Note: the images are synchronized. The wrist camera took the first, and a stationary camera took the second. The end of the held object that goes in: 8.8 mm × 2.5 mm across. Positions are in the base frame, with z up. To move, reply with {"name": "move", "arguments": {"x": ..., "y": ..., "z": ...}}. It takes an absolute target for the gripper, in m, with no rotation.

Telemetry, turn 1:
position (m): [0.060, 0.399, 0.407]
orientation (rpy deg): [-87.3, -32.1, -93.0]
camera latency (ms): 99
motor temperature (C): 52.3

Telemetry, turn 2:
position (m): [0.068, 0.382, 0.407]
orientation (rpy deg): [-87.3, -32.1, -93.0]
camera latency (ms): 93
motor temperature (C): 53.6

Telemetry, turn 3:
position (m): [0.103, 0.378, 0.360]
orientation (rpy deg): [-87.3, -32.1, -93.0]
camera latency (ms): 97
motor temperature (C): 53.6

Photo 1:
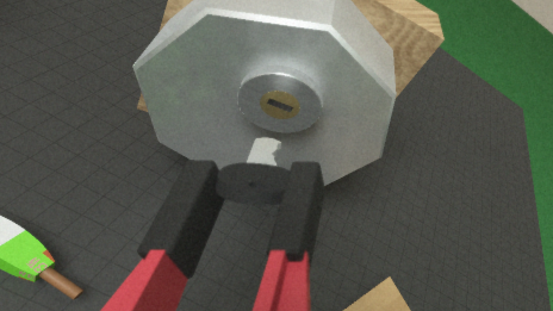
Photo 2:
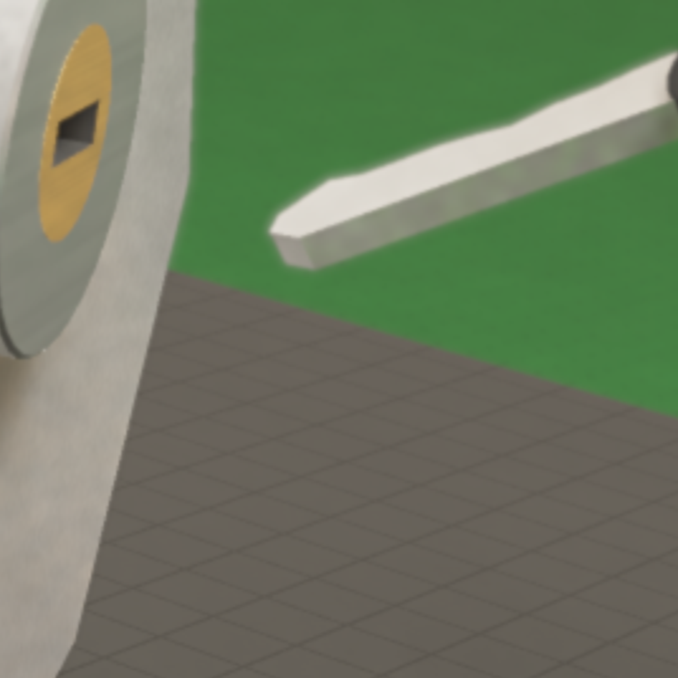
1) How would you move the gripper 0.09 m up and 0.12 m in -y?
{"name": "move", "arguments": {"x": 0.103, "y": 0.258, "z": 0.450}}

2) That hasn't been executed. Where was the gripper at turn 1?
[0.060, 0.399, 0.407]
